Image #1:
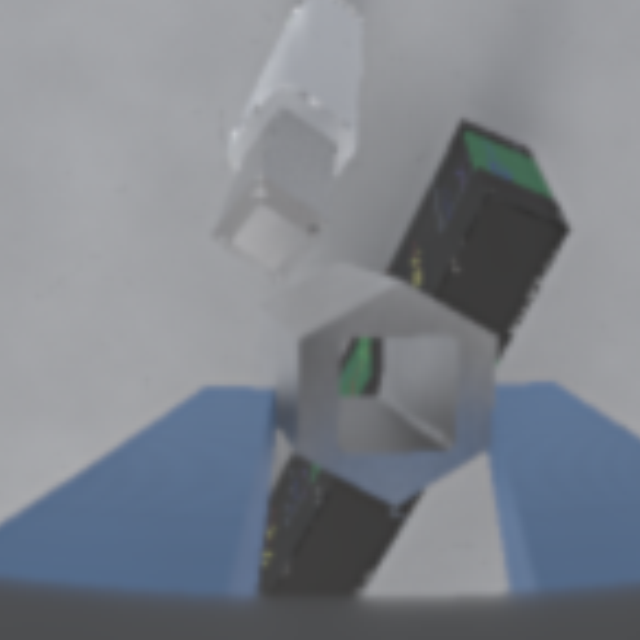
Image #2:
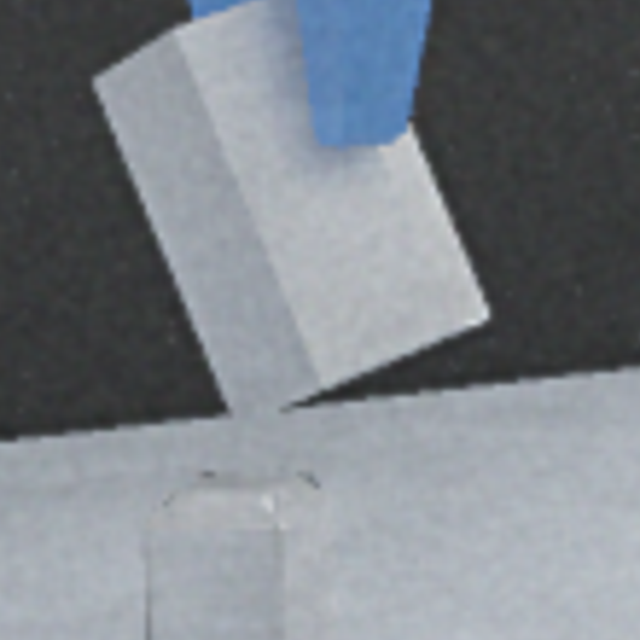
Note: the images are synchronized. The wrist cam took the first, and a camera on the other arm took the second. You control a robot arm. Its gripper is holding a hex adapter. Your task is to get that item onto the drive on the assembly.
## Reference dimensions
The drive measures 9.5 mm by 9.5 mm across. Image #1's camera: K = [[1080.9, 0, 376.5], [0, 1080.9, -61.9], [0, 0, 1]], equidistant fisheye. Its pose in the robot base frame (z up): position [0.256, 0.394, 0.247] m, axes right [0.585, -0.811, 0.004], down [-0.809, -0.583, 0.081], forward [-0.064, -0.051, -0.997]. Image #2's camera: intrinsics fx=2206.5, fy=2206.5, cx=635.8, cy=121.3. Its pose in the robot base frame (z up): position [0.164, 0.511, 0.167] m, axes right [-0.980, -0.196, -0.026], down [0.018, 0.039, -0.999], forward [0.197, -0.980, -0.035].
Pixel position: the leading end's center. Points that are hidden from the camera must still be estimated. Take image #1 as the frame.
(336,351)
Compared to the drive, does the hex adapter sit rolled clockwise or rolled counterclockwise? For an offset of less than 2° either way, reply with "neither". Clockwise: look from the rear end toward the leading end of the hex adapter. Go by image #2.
counterclockwise
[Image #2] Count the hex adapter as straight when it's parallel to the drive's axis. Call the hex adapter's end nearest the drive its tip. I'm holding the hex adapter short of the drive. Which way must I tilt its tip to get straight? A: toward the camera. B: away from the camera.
B
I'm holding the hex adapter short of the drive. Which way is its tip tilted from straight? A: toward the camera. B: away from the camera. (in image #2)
A
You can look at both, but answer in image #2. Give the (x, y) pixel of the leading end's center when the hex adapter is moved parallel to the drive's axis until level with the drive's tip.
(369,446)
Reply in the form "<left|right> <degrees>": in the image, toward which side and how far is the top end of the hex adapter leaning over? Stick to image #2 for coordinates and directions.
left 21
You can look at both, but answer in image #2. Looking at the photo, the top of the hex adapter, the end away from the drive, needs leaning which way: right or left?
right
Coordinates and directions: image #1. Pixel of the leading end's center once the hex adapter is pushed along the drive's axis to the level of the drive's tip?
(338,330)
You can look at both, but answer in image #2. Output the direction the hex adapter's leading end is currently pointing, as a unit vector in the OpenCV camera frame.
[0.39, 0.92, -0.05]
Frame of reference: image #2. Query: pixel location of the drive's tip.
(239,481)
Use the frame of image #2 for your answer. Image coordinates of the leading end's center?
(366,371)
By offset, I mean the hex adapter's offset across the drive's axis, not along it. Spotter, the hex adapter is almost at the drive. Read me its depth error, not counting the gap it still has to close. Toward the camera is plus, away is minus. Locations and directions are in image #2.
-10.0 mm
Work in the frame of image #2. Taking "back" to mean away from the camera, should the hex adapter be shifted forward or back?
forward
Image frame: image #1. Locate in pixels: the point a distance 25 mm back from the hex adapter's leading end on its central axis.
(398,394)
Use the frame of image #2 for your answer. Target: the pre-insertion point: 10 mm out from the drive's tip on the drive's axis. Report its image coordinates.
(233,325)
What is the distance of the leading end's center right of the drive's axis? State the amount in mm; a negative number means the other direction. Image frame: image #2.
8.5
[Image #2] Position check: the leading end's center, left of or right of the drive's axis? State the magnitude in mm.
right, 8.5 mm
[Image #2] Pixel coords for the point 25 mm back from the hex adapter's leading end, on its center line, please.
(226,37)
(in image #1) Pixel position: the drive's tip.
(267,236)
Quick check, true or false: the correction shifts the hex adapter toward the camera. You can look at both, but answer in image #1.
True
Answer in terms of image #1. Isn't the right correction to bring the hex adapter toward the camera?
Yes
